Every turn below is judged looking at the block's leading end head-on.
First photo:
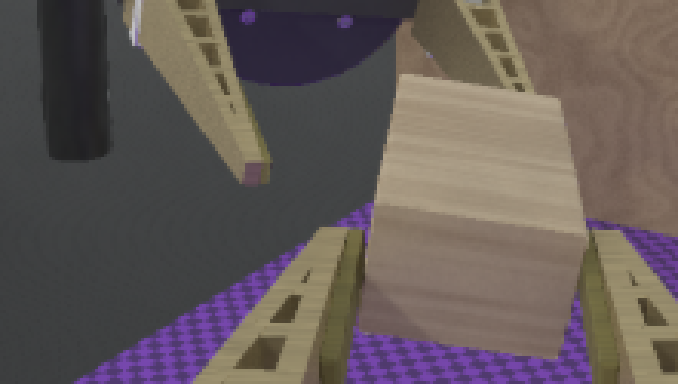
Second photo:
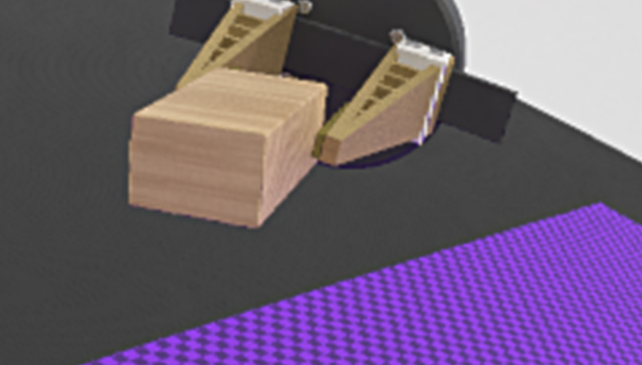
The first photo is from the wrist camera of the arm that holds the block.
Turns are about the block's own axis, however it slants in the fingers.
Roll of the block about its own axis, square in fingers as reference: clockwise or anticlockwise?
anticlockwise
